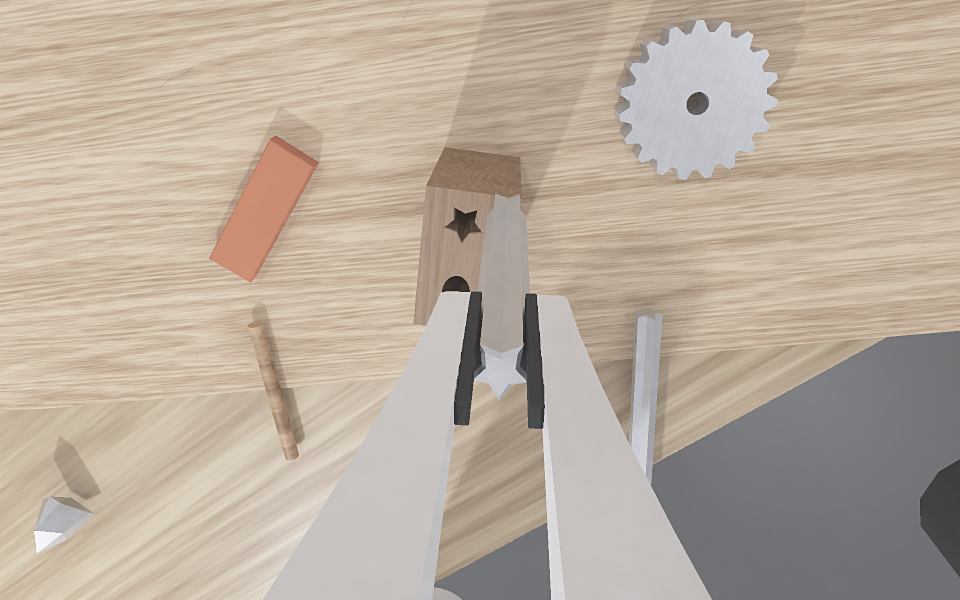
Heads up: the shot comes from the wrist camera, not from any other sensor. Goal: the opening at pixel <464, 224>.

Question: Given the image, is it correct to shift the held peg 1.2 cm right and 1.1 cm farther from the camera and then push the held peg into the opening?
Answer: No. That move goes the wrong way. Roll the held peg 6 deg clockwise, as seen from its tail end. Move the held peg 1.2 cm left and 1.1 cm farther from the camera. Then guide it straight in.

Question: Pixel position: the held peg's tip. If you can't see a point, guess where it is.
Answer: (506, 208)

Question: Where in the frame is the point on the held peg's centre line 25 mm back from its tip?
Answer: (505, 237)

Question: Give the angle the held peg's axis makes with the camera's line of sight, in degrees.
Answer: 17

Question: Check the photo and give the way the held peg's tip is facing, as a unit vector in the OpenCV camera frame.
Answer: [0.06, -0.41, 0.91]

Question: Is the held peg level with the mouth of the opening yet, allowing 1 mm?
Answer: No

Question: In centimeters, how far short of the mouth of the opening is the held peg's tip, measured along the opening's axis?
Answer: 1.4 cm

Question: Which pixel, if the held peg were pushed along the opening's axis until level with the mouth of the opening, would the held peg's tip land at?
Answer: (507, 195)
